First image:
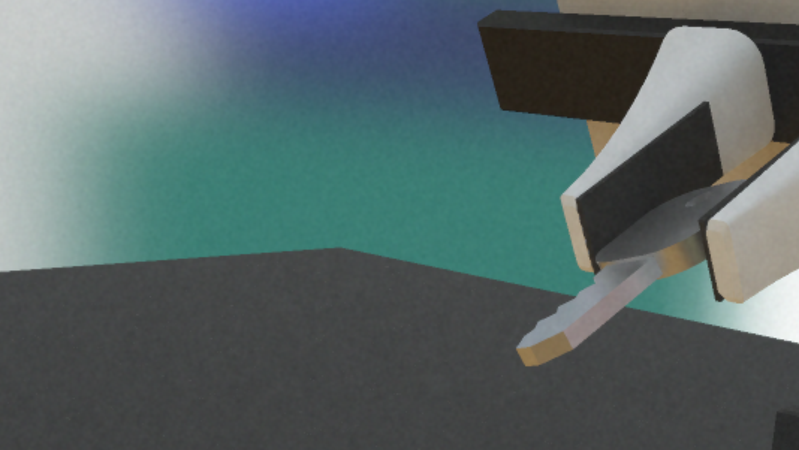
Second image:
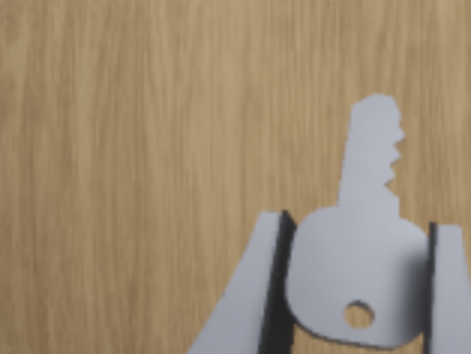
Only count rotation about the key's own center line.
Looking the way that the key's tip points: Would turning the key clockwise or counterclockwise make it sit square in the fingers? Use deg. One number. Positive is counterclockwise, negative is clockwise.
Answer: 19

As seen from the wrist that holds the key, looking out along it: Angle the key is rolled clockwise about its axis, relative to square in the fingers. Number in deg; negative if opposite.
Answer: 19

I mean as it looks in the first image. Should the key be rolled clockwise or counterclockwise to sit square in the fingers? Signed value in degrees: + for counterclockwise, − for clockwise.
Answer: -19

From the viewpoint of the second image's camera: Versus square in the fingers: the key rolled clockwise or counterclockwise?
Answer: Clockwise

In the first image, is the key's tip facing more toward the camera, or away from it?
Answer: Toward
